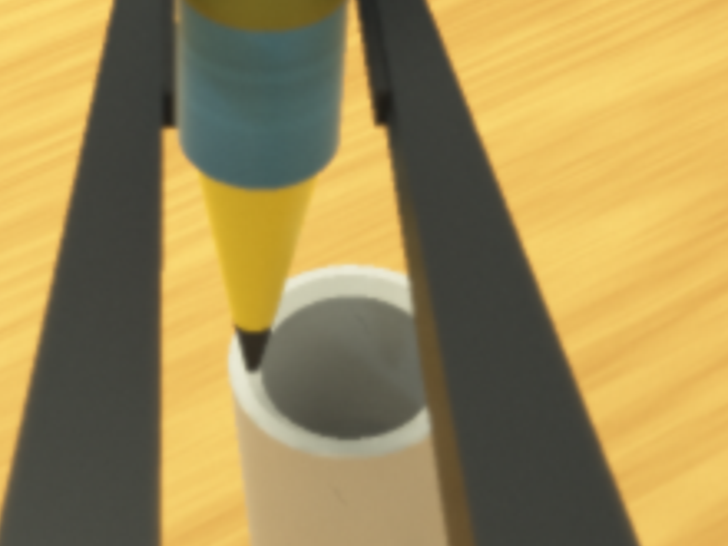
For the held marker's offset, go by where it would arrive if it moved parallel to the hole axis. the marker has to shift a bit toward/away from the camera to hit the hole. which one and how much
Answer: away, 3.1 mm
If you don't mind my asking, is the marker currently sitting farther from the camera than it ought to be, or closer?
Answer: closer
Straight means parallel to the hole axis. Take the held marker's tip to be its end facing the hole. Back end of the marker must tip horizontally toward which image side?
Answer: Left
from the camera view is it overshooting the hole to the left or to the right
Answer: to the left
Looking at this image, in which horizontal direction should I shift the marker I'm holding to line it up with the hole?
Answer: To the right.
